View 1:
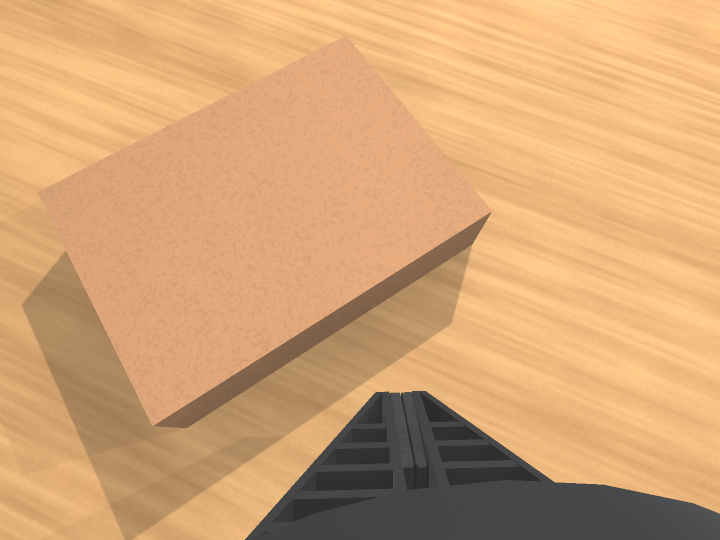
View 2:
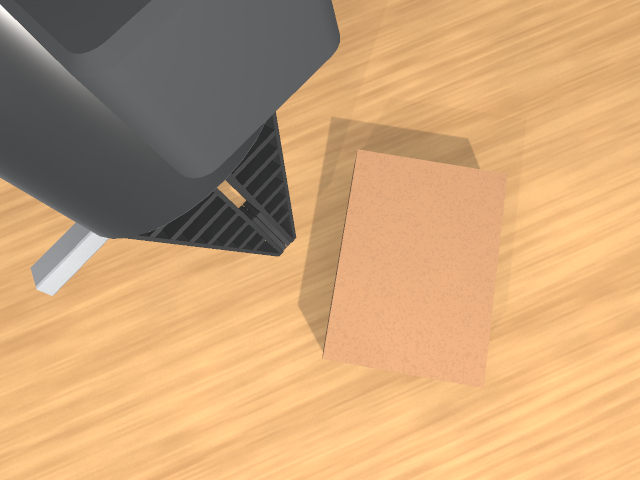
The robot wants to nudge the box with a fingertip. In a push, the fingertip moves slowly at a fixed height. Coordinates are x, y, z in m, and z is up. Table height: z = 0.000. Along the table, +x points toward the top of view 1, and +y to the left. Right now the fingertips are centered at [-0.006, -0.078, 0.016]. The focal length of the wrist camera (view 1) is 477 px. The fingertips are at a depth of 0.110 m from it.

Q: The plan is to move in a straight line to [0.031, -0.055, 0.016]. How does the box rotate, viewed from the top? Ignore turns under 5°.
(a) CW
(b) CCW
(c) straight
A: c
